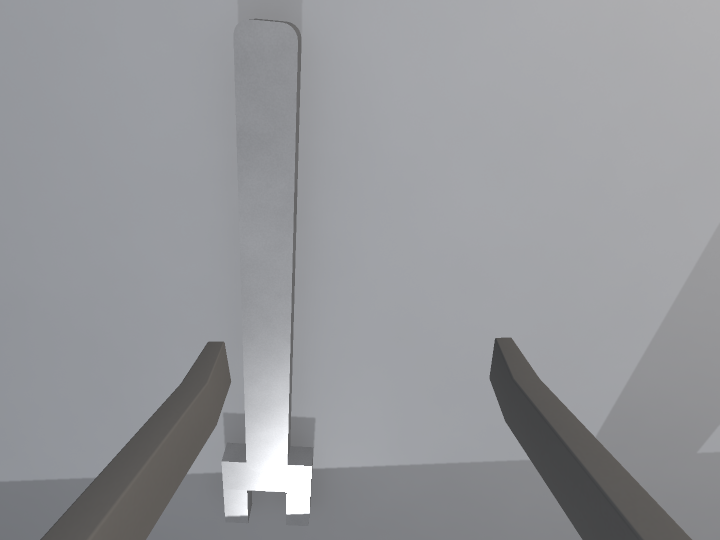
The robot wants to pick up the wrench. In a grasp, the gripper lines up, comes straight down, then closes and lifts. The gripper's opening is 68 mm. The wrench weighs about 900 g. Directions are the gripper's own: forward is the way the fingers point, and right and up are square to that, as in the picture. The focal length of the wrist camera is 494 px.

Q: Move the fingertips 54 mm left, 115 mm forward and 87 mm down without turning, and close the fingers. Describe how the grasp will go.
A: It's held firmly, and lifts cleanly.
